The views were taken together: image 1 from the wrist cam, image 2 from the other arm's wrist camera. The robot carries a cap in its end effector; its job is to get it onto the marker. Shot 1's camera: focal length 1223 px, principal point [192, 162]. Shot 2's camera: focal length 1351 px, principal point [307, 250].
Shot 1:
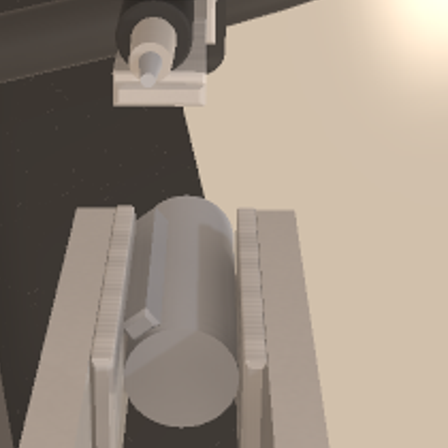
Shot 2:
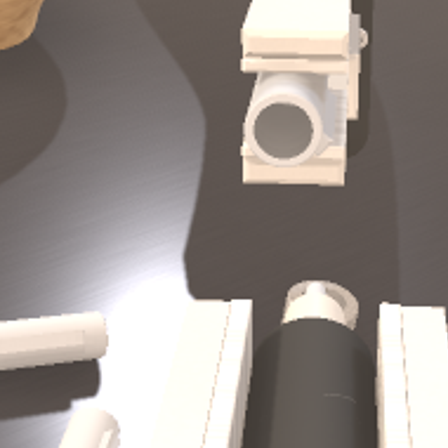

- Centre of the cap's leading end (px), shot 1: [186, 237]
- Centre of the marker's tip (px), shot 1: [148, 80]
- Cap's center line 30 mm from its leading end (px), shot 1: [182, 359]
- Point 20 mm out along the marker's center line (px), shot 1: [141, 127]
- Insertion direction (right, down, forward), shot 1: [0.01, -0.40, 0.91]
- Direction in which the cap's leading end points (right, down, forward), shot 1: [0.01, -0.39, 0.92]
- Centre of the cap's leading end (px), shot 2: [283, 130]
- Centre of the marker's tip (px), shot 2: [315, 290]
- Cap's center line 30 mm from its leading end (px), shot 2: [293, 78]
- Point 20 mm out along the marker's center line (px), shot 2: [318, 232]
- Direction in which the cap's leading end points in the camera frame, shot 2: [-0.04, 0.39, -0.92]
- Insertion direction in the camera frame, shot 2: [-0.02, 0.39, -0.92]
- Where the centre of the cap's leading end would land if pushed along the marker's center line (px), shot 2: [270, 237]
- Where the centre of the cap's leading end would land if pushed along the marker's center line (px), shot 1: [192, 114]
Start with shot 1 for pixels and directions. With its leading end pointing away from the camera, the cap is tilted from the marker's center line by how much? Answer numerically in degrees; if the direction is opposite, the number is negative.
1.2
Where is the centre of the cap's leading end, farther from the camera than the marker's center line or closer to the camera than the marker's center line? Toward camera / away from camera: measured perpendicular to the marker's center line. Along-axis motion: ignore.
Farther
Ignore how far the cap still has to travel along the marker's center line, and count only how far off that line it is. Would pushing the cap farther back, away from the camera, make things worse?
Yes
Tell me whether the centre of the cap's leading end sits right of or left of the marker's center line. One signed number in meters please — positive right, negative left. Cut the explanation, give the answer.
0.0076
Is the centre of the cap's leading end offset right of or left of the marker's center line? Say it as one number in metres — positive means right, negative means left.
0.0076
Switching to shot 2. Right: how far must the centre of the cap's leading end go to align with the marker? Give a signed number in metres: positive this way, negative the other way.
0.0062
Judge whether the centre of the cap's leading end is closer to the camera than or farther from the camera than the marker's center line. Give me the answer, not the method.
Closer
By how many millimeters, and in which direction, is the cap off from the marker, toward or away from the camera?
6.8 mm toward the camera
